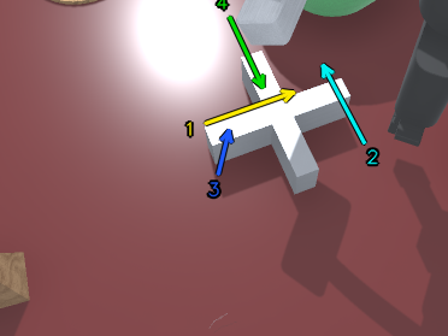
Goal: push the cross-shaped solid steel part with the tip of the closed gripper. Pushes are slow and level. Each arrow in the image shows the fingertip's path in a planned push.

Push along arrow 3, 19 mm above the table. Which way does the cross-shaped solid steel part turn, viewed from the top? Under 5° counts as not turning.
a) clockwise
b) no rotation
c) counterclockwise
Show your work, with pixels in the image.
The push goes from (218, 173) to (228, 131).
In the image, it goes mostly up.
The center of mass is at (277, 121).
The push's line passes left of the center of mass.
Pushing up, left of the center of mass, turns it clockwise.
Answer: a
